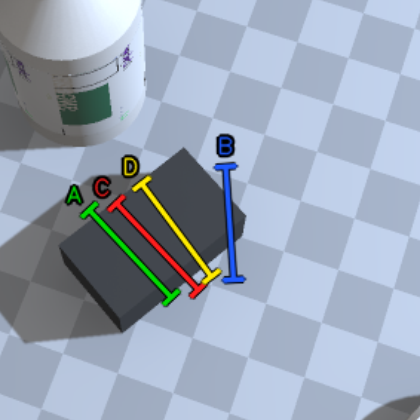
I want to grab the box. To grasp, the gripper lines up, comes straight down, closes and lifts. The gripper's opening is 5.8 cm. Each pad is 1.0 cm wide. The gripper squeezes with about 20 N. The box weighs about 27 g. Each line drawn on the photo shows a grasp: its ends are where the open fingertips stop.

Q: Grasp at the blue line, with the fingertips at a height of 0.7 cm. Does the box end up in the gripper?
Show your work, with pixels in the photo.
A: Open fingertips: [225, 166] and [233, 279]
Way in: clear.
The fingers overlap it by 2.4 cm from their tips.
They meet a corner or a slope.
That's too steep for friction to hold.
Answer: No.
